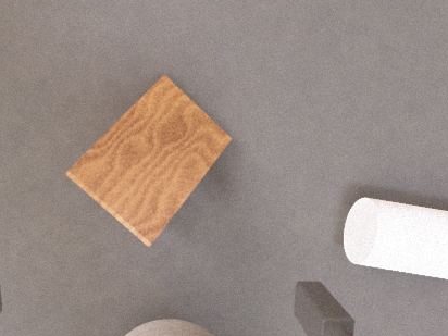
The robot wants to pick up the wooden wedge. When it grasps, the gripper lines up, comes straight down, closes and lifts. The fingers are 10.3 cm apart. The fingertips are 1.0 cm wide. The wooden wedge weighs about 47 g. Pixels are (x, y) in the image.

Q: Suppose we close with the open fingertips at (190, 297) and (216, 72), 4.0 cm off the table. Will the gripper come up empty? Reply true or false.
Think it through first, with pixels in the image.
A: Way in: clear.
Between the pads: nothing. They close 1.0 cm to the side of it.
Answer: true
